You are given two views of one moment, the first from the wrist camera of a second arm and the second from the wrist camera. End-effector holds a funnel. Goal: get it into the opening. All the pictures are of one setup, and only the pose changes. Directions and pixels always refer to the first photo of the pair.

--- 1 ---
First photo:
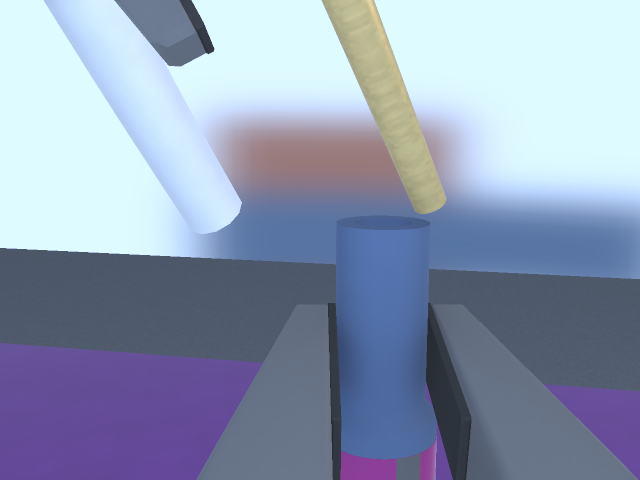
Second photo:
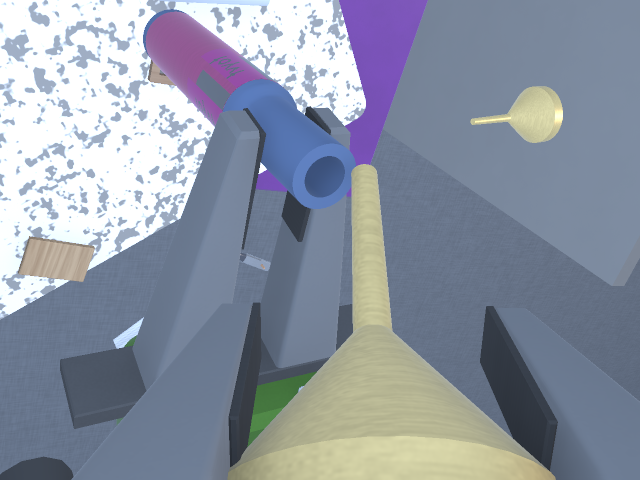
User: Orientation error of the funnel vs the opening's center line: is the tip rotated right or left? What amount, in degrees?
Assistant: Right, 21°
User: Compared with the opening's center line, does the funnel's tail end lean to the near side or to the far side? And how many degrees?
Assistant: Near side, 24°
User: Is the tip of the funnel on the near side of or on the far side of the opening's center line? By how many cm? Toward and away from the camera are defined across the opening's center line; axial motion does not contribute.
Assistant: Far side, 0.25 cm
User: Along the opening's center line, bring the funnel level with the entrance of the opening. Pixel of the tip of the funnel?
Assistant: (429, 220)

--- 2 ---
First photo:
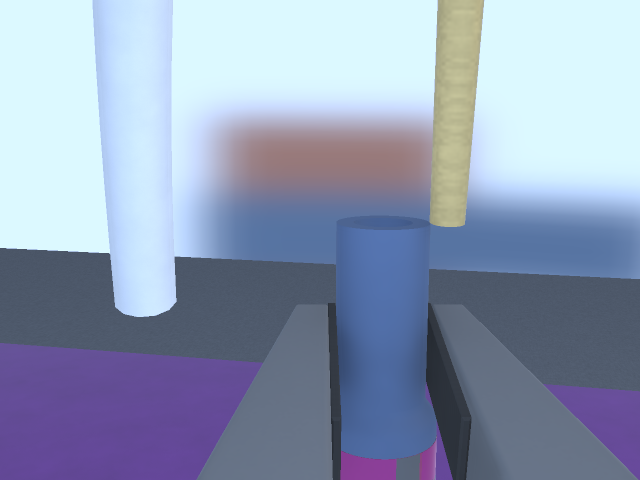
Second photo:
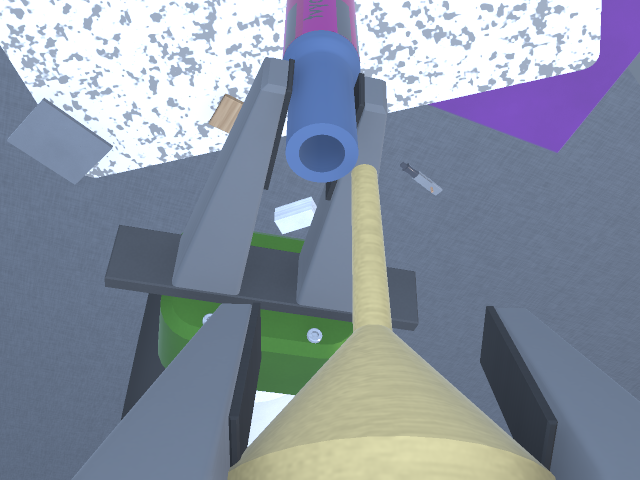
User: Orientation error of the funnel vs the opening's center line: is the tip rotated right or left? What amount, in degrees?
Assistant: Left, 1°
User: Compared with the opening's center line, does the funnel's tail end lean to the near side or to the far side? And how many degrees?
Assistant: Near side, 5°
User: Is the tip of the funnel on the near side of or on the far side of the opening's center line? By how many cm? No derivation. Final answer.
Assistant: Near side, 0.15 cm
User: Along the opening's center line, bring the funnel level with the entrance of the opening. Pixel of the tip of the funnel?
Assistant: (447, 225)
